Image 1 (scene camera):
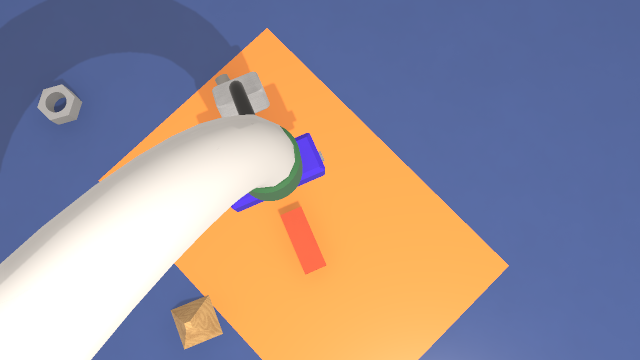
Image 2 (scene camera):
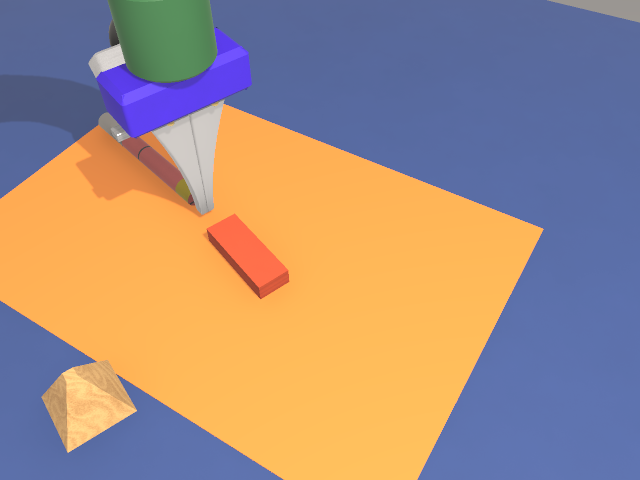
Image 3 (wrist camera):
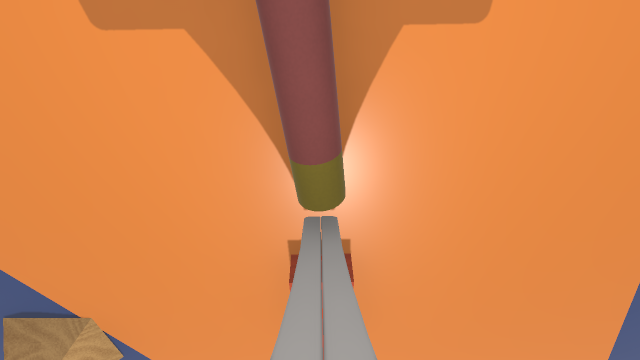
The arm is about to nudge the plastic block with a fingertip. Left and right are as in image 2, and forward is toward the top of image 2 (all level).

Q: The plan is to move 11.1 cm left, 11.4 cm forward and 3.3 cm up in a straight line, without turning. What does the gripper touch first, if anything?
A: The marker
